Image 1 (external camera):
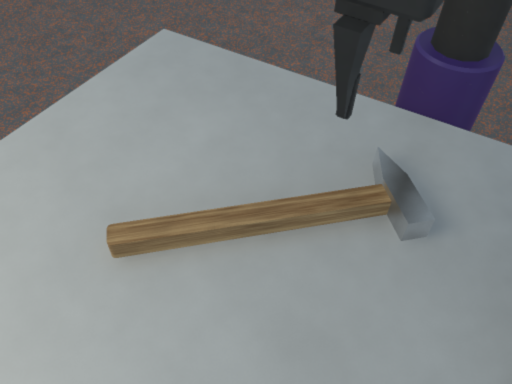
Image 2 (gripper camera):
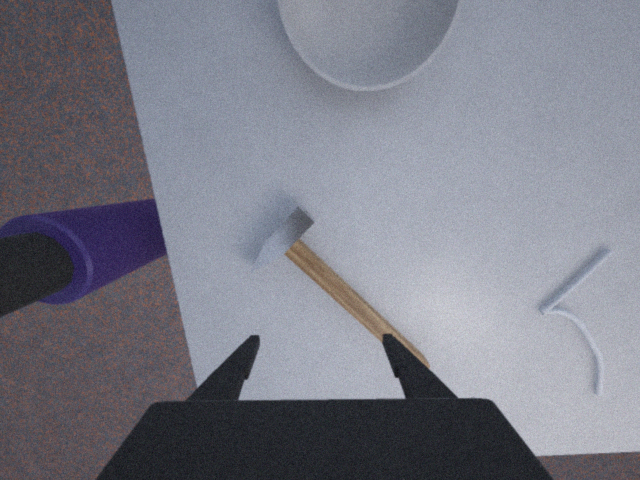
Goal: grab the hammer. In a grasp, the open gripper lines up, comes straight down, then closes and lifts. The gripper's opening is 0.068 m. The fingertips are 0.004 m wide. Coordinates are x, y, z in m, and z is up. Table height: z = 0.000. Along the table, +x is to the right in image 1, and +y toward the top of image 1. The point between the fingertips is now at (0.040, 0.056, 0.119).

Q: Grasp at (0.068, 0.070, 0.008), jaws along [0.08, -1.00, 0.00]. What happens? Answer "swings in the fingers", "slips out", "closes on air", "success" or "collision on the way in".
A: success
